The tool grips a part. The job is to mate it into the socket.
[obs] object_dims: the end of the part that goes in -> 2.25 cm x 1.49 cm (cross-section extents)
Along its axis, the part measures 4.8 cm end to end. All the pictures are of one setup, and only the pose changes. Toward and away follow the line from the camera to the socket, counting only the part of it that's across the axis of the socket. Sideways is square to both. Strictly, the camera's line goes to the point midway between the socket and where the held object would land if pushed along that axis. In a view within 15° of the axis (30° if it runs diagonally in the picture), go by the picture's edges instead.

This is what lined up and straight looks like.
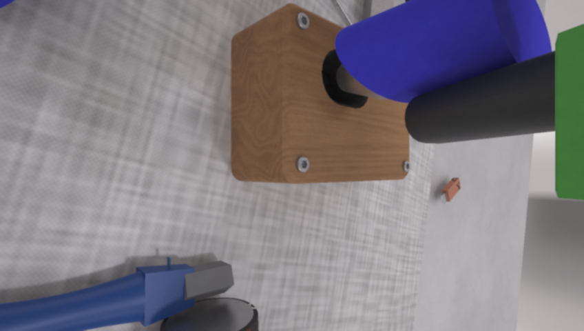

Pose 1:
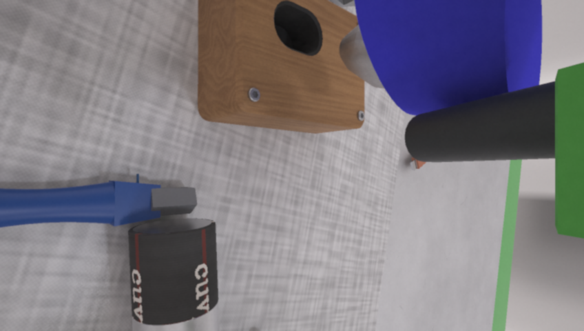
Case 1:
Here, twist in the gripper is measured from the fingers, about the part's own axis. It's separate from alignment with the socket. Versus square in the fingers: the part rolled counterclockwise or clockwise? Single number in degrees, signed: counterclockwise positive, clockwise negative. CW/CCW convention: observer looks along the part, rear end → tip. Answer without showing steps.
-30
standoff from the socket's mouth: 22 mm

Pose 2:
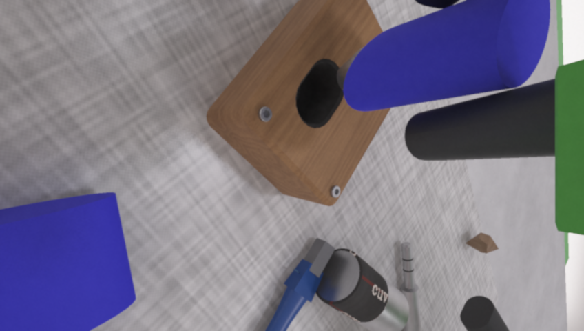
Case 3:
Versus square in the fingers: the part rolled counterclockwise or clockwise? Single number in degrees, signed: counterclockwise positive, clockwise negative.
30
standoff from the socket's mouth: 7 mm

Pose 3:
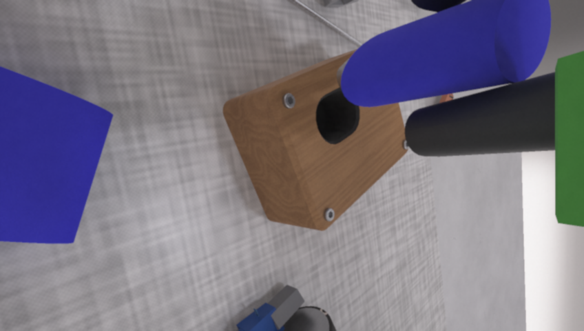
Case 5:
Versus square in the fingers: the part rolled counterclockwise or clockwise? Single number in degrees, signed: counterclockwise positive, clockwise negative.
25
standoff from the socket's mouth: 7 mm

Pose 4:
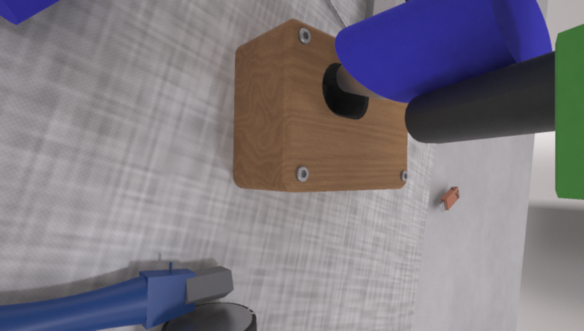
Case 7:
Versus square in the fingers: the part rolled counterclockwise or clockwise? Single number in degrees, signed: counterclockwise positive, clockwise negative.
0
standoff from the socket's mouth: 2 mm

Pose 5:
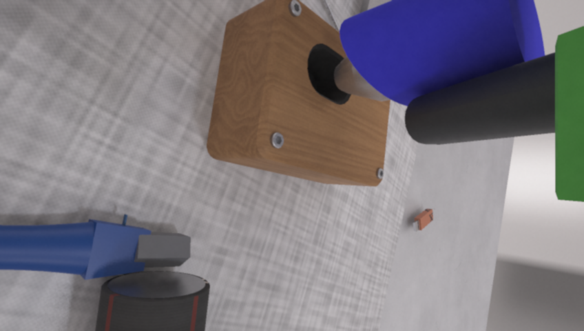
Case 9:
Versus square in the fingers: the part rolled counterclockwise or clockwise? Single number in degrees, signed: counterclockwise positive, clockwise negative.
-5
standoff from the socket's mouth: 7 mm

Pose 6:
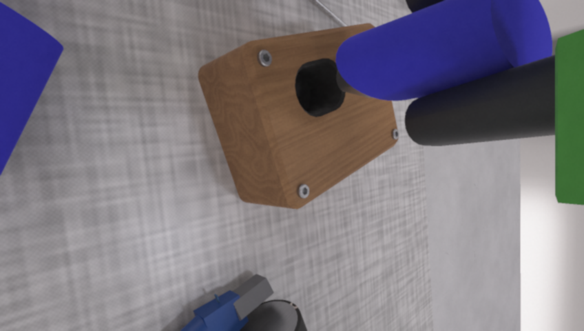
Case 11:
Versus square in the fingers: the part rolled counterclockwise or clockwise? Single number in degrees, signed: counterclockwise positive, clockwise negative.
9
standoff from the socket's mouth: 6 mm

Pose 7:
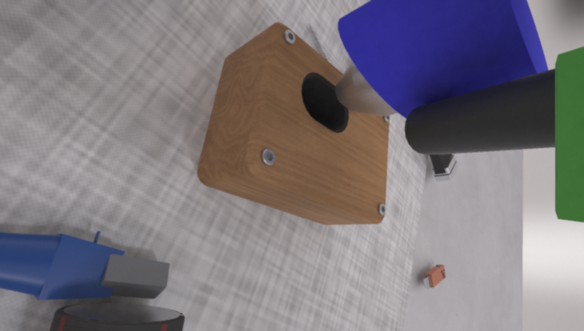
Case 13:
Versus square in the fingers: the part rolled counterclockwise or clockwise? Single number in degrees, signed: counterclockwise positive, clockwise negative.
-19
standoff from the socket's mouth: 8 mm
